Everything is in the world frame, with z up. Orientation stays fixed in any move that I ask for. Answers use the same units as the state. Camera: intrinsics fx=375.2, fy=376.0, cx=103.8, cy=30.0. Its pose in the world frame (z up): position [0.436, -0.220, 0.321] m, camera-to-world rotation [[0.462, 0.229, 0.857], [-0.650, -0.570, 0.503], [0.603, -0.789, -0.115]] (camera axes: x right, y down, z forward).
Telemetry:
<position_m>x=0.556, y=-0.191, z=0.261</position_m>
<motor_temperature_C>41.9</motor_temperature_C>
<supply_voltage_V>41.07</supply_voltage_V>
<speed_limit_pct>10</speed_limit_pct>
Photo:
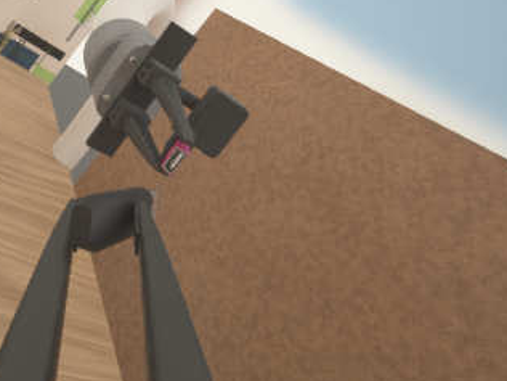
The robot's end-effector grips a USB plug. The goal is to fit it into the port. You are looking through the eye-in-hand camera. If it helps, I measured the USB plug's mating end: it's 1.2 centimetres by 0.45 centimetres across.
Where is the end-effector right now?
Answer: x=0.556, y=-0.191, z=0.261

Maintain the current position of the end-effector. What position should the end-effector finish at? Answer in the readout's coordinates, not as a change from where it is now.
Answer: x=0.556, y=-0.191, z=0.261

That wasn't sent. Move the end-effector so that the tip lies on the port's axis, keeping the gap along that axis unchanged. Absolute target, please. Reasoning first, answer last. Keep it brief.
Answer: Now at x=0.556, y=-0.191, z=0.261
Move by x=0.001, y=-0.003, z=0.003
x: 0.556 + 0.001 = 0.557
y: -0.191 - 0.003 = -0.194
z: 0.261 + 0.003 = 0.264
Answer: x=0.557, y=-0.194, z=0.264
